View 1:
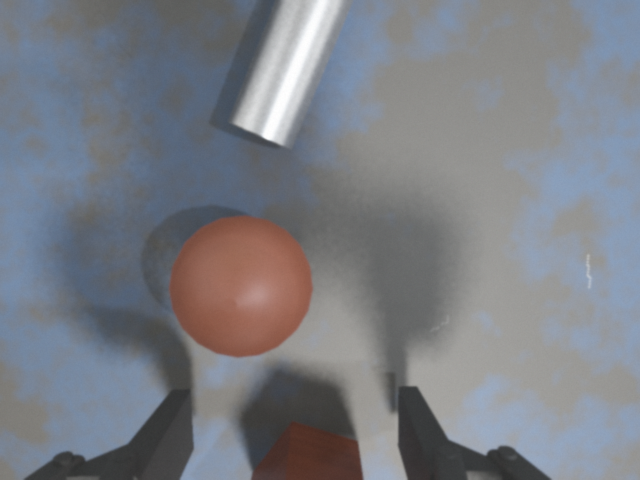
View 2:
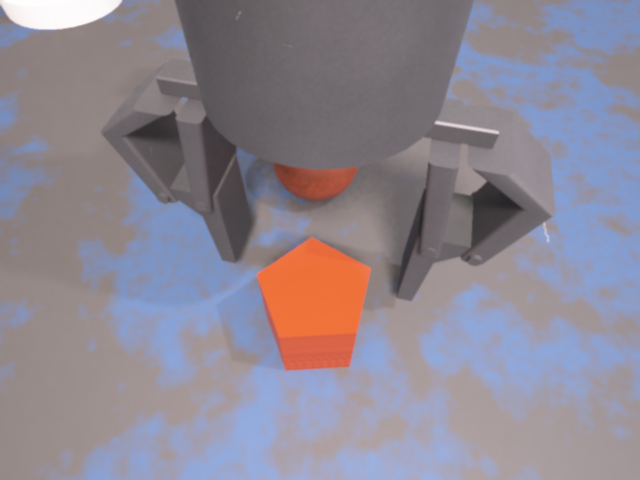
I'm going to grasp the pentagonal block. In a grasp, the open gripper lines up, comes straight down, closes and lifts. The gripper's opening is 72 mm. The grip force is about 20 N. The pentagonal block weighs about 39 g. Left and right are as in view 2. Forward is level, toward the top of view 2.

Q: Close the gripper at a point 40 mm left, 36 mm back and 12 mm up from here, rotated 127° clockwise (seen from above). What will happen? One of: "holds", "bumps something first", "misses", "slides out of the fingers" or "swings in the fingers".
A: bumps something first
